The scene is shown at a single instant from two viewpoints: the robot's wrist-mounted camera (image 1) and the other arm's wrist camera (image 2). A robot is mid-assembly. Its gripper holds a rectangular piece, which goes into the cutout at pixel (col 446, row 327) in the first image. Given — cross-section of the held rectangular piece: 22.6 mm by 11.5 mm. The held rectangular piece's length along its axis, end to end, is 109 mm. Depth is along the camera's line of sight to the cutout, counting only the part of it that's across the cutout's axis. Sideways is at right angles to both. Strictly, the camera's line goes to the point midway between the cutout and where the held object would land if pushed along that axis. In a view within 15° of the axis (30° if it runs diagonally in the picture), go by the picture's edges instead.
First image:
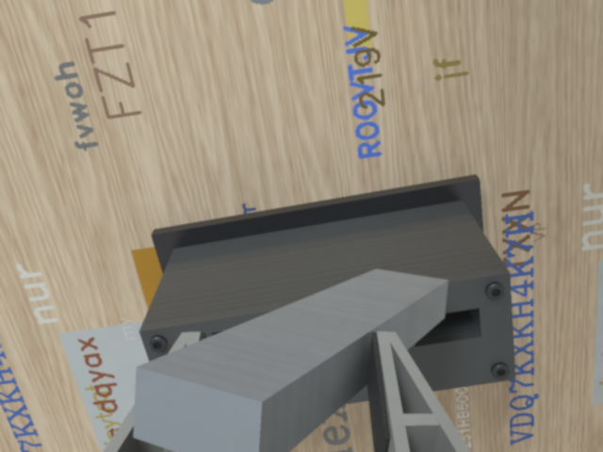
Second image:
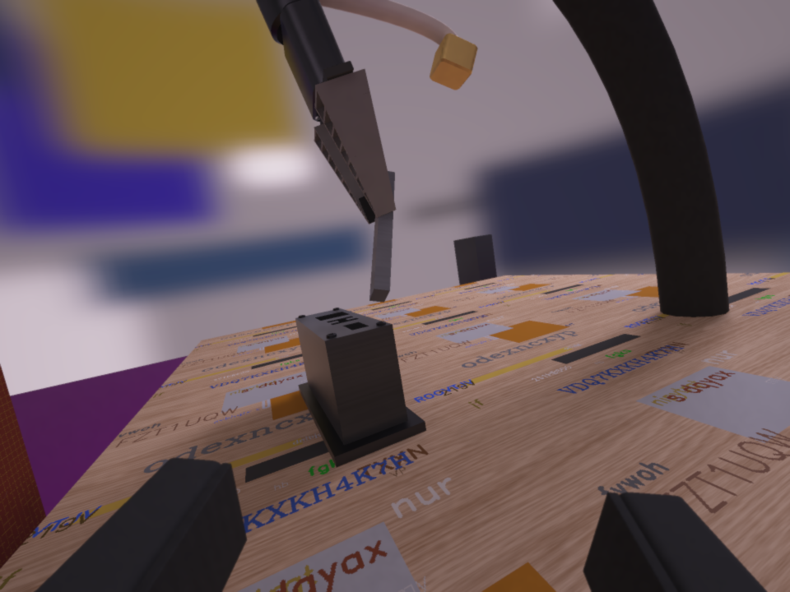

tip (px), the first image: [409, 292]
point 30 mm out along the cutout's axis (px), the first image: [469, 383]
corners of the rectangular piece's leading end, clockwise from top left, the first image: [376, 268], [448, 279], [444, 317], [373, 304]
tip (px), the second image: [379, 295]
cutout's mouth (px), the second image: [355, 325]
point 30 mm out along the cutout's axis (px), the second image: [347, 282]
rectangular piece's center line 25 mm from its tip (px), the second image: [381, 265]
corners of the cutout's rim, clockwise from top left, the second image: [342, 325], [358, 321], [369, 326], [352, 330]
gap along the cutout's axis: 15.2 mm
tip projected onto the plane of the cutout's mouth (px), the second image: [382, 316]
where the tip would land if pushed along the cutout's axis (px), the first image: [401, 269]

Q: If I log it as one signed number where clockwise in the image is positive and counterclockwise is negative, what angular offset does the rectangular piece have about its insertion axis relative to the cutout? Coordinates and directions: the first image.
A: 10.3°

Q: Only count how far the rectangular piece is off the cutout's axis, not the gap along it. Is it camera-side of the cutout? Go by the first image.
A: Yes.

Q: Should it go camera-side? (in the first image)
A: No.

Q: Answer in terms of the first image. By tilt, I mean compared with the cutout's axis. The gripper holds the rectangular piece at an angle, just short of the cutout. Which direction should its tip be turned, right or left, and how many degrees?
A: Left, 18.2 degrees

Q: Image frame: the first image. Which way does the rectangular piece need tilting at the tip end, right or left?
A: Left

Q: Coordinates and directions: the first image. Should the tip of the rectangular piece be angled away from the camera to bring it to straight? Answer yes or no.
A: no

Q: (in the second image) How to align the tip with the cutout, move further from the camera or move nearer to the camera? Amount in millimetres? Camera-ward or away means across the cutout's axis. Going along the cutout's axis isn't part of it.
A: 19.8 mm nearer

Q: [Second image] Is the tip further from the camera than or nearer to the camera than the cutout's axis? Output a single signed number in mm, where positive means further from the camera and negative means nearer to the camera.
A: 19.8
